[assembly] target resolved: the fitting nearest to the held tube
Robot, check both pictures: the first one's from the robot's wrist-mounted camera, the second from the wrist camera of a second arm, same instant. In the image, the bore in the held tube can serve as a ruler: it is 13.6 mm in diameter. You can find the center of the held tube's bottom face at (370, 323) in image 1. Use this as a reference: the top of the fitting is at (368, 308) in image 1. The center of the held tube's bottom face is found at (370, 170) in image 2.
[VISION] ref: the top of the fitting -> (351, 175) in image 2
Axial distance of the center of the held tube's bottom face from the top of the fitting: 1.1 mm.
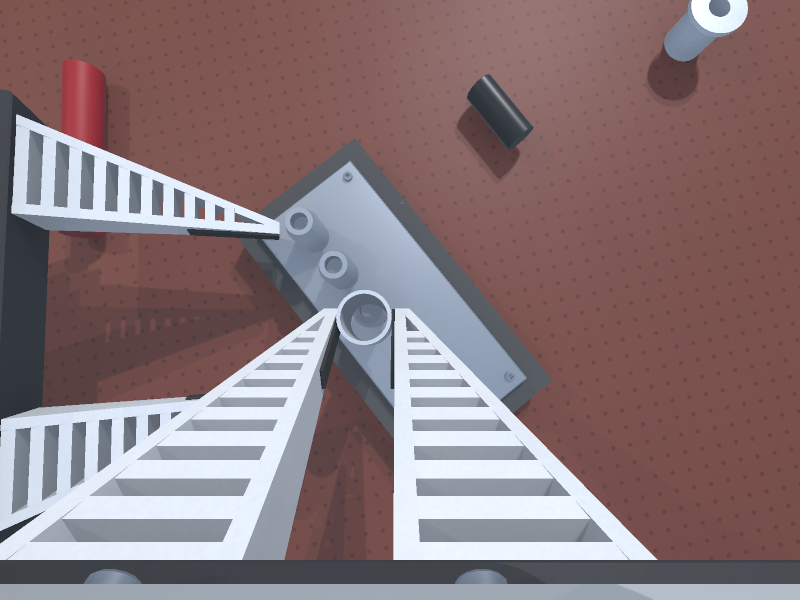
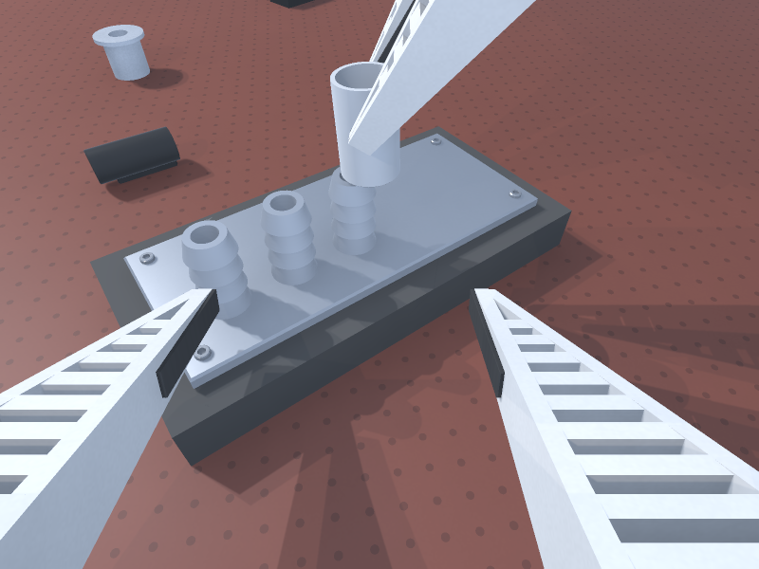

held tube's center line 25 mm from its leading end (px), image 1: (363, 317)
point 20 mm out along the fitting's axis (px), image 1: (362, 305)
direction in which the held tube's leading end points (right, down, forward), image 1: [0.00, 0.12, 0.99]
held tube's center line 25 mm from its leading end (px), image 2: (364, 77)
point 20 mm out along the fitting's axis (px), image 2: (348, 104)
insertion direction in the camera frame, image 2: [-0.01, 0.68, 0.73]
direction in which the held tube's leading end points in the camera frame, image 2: [0.04, 0.69, 0.72]
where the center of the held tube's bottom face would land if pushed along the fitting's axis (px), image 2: (370, 173)
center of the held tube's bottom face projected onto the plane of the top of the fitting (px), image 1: (370, 323)
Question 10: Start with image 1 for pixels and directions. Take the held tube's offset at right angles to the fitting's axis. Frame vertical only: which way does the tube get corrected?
Toward the top
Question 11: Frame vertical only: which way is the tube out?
Toward the bottom
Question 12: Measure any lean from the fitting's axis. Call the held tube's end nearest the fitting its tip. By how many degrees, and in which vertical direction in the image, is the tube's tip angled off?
2.9° down
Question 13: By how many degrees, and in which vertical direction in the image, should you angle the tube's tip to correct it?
2.9° up
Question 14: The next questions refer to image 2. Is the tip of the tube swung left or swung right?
It's swung right.
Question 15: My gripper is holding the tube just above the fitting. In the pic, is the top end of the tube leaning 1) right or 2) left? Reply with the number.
2
